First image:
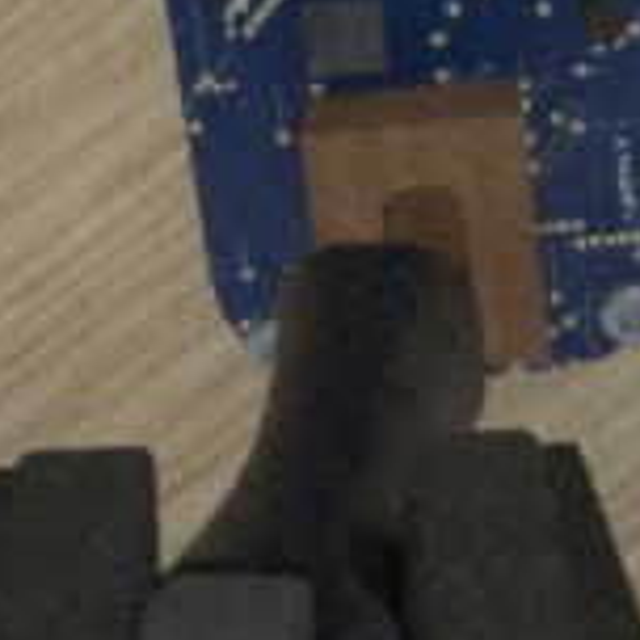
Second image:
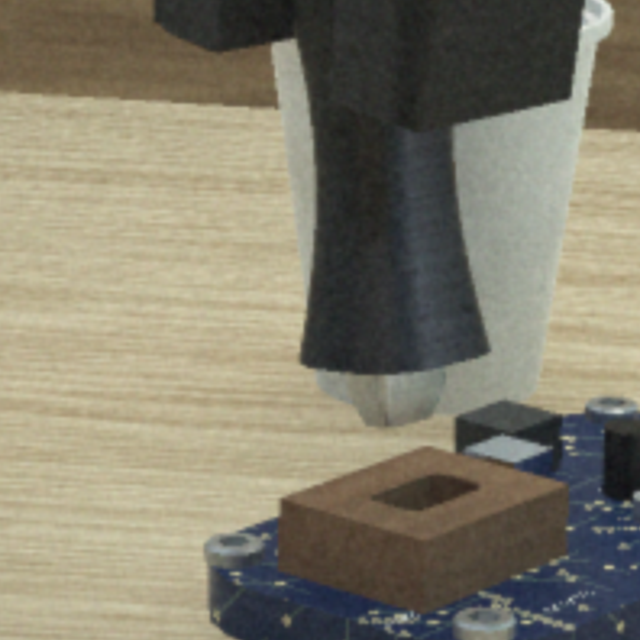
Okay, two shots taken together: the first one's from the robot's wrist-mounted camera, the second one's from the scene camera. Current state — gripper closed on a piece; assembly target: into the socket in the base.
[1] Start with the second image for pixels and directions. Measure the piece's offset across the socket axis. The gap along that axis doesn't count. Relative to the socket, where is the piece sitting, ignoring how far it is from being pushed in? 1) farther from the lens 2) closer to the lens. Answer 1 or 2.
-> 1

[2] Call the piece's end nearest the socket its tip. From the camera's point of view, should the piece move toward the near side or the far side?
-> Toward the near side.

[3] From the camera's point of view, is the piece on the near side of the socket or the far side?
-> The far side.

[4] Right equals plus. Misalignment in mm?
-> -2.9 mm

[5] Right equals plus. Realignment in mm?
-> 2.9 mm

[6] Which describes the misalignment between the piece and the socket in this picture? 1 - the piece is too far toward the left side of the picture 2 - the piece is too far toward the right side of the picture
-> 1

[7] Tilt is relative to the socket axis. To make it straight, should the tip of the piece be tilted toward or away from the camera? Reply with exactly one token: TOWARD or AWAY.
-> AWAY

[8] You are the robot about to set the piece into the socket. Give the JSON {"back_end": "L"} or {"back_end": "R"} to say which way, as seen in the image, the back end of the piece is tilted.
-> {"back_end": "L"}
